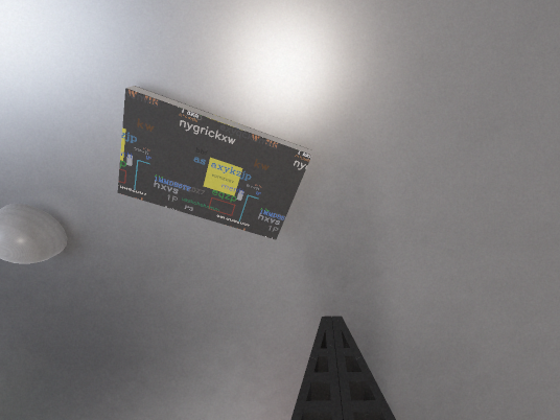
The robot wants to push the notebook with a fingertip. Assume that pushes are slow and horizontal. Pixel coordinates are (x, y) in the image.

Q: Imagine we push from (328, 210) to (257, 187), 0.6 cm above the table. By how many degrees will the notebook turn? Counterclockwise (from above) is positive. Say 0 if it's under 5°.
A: 0
